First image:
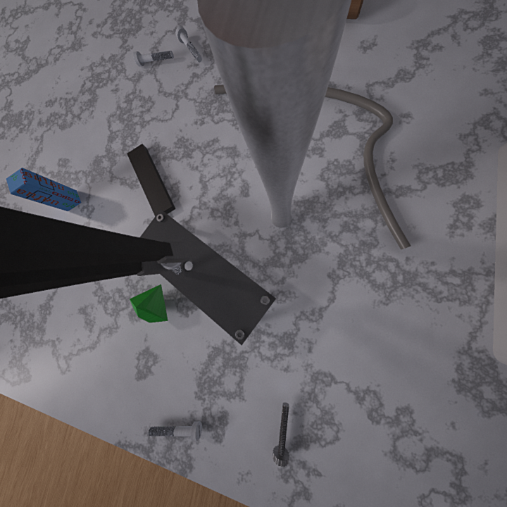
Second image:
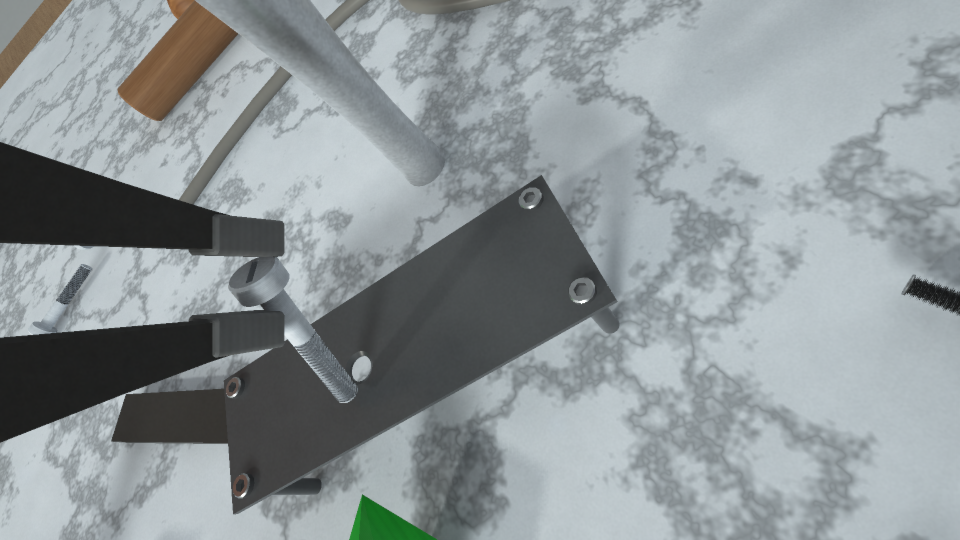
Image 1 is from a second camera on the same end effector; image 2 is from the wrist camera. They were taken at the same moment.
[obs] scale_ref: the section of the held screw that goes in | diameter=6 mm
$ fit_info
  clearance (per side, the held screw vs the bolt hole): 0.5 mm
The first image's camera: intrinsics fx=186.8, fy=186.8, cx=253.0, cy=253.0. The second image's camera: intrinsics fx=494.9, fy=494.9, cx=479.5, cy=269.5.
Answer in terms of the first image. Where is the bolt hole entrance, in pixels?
(187, 265)
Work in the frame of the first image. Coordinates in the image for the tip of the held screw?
(177, 270)
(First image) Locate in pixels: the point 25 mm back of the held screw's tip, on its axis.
(173, 264)
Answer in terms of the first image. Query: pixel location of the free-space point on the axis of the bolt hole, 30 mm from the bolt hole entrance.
(163, 263)
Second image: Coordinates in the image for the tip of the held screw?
(347, 394)
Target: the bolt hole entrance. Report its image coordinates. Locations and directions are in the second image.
(358, 367)
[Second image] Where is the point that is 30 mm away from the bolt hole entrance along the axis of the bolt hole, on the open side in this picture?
(271, 340)
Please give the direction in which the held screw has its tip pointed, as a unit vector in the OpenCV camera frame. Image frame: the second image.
[0.30, 0.74, 0.60]
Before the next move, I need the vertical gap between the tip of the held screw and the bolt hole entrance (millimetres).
3.0 mm
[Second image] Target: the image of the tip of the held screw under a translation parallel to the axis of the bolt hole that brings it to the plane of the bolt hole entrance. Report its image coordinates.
(355, 395)
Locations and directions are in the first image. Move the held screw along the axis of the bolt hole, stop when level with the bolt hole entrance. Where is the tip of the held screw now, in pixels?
(179, 270)
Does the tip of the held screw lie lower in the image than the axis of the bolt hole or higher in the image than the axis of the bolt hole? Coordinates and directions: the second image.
lower
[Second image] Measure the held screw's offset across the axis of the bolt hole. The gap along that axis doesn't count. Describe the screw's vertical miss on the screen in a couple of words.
Too far down
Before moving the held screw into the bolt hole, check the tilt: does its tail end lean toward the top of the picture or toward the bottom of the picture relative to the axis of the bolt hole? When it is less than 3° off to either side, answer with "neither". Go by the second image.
up
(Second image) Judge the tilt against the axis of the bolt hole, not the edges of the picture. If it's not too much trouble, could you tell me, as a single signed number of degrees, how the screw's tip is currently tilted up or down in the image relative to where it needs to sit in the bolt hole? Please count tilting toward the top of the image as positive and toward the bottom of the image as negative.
-26°
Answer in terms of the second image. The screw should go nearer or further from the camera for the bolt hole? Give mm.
Further, 2.0 mm.
